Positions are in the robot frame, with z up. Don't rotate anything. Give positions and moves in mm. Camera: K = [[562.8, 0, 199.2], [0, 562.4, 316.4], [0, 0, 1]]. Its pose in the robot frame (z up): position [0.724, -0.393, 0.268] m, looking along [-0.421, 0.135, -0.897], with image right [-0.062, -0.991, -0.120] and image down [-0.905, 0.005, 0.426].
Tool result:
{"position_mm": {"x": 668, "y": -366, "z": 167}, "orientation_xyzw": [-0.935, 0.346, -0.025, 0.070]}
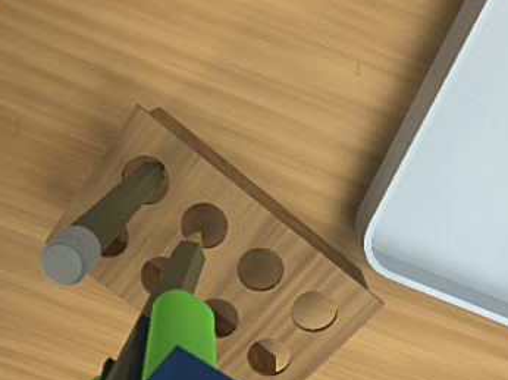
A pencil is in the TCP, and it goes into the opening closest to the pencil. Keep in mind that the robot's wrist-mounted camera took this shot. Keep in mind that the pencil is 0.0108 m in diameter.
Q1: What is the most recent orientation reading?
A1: [-0.935, 0.346, -0.025, 0.070]

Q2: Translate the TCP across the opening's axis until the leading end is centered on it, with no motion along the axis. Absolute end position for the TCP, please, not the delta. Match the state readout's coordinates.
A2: {"x": 667, "y": -367, "z": 167}
